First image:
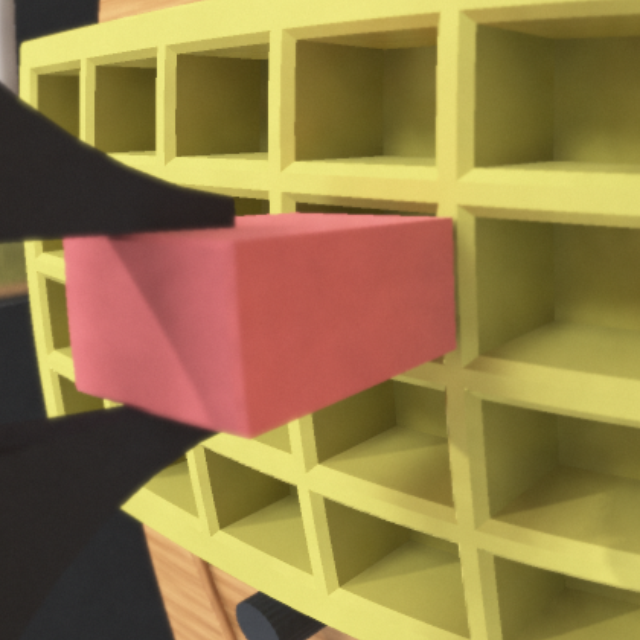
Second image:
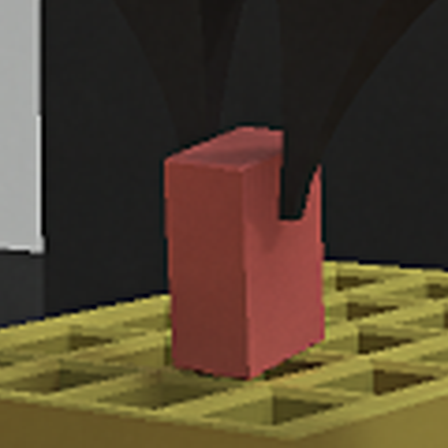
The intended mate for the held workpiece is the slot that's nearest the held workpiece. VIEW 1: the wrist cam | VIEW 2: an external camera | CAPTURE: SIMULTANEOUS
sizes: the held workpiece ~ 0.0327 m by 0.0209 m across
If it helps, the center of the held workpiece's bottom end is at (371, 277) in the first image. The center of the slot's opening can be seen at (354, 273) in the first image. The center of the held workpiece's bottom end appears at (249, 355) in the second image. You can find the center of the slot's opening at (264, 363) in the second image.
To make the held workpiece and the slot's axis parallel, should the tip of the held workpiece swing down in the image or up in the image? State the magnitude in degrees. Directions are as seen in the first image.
Up, 1 degree

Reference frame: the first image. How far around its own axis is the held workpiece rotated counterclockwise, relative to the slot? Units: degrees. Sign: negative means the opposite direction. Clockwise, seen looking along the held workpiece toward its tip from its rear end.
2

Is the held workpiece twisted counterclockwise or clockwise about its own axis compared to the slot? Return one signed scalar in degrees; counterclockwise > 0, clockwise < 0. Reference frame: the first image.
2

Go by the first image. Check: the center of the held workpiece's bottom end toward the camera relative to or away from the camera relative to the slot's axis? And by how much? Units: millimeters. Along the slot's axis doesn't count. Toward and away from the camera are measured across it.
Toward, 7 mm

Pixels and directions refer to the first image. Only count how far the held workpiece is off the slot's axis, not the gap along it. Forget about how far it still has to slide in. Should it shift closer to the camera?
No

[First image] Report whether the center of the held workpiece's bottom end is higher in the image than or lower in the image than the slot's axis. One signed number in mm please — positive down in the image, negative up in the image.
1

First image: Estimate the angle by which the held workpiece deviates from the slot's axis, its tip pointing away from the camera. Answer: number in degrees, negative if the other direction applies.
9

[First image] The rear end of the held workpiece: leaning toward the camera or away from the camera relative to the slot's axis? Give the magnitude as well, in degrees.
Toward, 9 degrees
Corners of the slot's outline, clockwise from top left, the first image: (287, 202), (429, 214), (434, 351), (294, 322)
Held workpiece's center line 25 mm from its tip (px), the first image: (274, 298)
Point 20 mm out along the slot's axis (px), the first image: (269, 293)
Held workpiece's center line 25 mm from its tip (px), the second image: (245, 252)
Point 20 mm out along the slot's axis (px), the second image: (263, 278)
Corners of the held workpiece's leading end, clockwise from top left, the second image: (178, 367), (250, 330), (320, 342), (248, 380)
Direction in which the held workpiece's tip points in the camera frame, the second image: [0.07, 0.96, 0.26]
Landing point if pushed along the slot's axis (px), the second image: (249, 367)
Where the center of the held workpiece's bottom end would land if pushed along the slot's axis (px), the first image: (382, 274)
